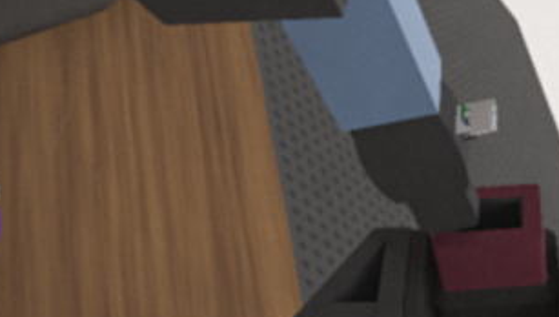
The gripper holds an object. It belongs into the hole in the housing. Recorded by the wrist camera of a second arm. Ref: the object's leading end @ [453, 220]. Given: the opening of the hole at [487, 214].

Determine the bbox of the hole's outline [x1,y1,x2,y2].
[454, 198, 520, 230]
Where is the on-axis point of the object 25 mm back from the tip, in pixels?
[366, 41]
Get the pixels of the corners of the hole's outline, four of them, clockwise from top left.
[455, 203], [519, 198], [520, 225], [454, 230]
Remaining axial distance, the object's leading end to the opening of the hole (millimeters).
0.6 mm
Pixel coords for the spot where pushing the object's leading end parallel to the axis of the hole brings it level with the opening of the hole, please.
[454, 224]
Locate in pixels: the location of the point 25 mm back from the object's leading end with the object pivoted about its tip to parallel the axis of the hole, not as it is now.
[413, 32]
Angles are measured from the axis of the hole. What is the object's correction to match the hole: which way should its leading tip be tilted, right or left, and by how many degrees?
Left, 10 degrees
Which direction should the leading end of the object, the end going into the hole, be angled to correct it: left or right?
left
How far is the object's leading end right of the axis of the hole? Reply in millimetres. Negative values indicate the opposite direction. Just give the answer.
-3.9
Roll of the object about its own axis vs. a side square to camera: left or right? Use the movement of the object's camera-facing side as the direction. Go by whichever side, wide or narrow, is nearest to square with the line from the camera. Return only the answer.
left
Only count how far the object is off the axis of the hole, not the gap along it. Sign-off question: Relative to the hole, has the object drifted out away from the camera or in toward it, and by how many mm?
In toward the camera, 0.7 mm
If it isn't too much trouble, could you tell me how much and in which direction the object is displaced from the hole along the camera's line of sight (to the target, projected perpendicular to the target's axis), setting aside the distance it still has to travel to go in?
0.7 mm toward the camera
